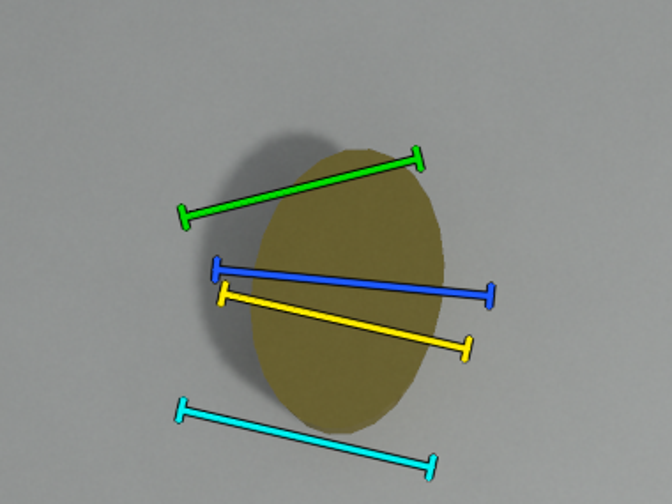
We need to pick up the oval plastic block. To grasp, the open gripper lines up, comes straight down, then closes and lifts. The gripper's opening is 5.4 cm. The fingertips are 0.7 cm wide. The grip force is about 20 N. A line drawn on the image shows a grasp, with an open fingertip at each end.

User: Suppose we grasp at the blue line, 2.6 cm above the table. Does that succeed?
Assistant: No
